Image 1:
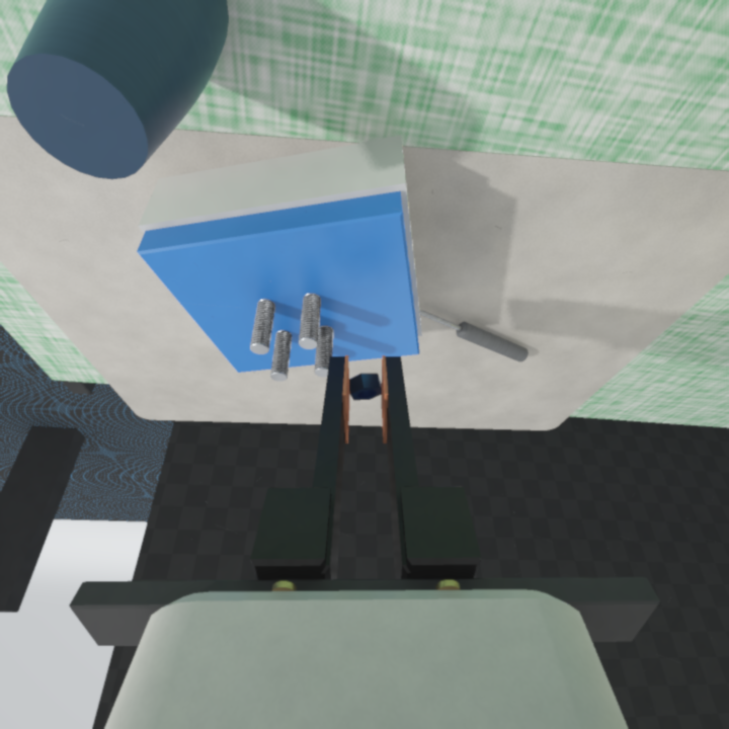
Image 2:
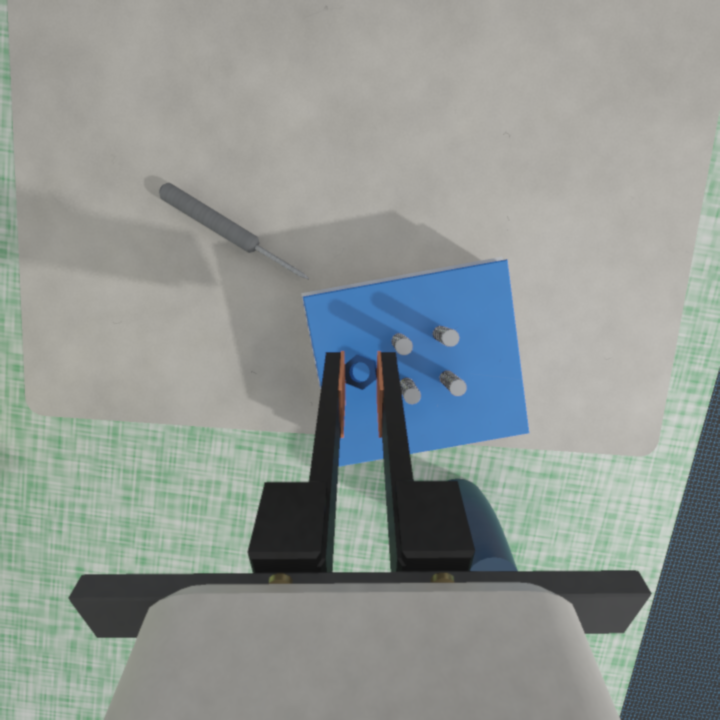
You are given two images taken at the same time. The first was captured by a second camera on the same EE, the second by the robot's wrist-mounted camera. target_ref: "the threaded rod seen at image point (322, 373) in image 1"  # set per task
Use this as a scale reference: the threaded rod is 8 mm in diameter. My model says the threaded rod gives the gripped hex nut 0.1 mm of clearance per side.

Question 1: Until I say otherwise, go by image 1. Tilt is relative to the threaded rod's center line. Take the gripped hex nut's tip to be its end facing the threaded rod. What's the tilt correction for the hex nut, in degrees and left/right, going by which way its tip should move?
9.9° right

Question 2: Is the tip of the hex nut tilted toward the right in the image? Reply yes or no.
no

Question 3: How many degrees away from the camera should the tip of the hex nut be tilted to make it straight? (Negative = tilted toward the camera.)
6.6°

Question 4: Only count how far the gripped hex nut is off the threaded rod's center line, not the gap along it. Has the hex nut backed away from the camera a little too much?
No

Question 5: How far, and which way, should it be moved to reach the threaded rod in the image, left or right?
18.0 mm left
